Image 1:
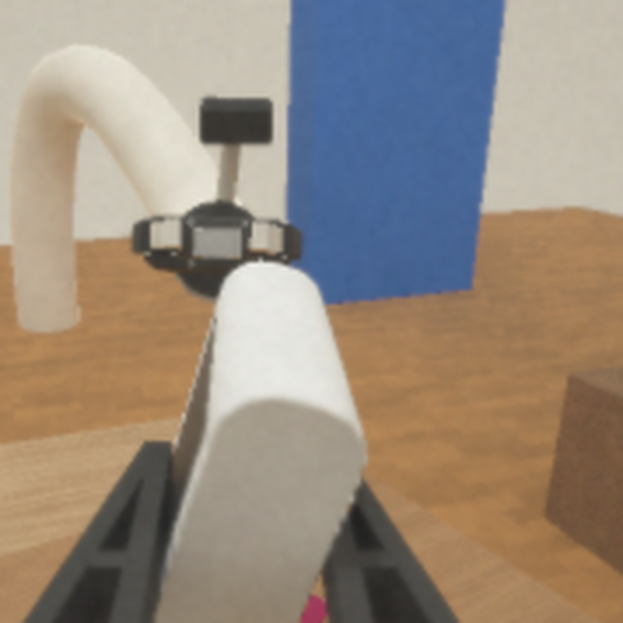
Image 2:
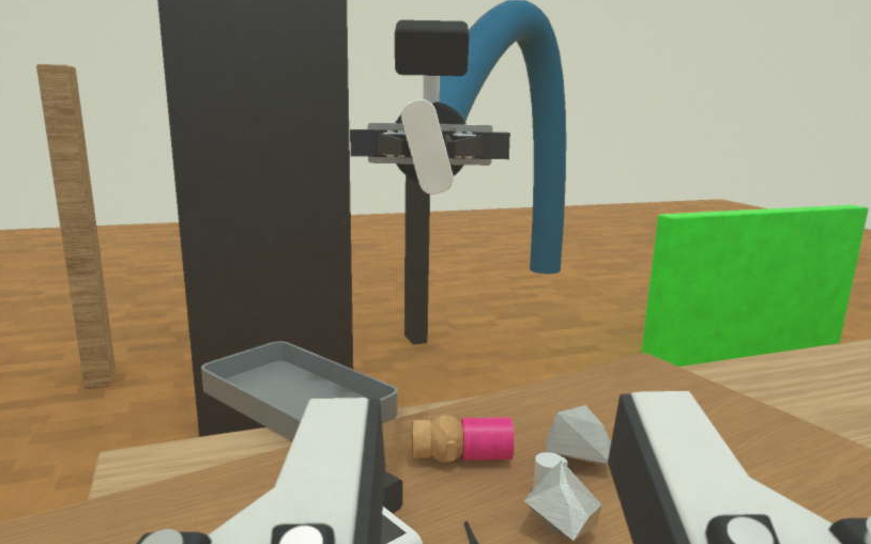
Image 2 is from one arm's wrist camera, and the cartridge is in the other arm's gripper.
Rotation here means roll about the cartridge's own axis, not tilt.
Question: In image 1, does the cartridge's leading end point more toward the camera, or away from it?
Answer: away
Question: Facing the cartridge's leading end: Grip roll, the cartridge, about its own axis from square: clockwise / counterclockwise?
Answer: counterclockwise
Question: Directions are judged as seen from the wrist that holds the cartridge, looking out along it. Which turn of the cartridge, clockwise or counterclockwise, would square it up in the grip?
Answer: counterclockwise
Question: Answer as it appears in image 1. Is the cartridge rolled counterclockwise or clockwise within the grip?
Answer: clockwise
